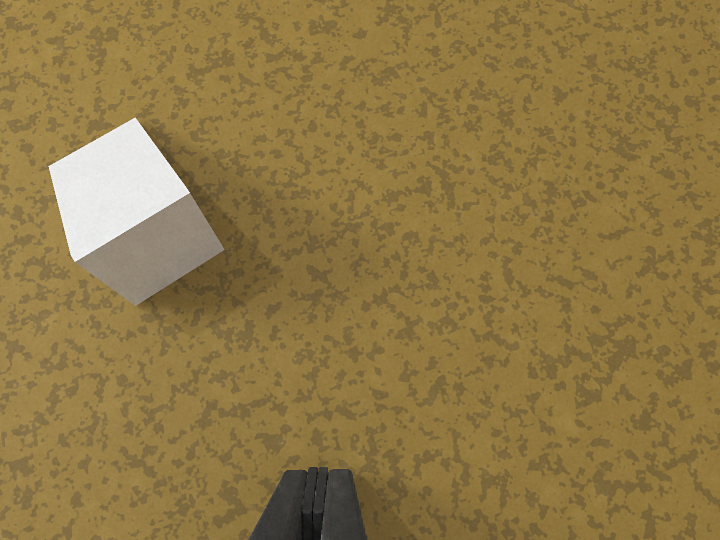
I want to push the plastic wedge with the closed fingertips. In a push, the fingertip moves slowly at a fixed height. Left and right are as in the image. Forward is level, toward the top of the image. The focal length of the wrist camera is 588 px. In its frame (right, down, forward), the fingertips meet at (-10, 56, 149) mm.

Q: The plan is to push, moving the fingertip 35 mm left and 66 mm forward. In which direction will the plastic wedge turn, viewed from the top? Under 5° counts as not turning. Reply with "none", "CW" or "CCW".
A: CCW

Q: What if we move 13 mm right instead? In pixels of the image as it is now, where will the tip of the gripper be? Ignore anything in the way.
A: (368, 489)
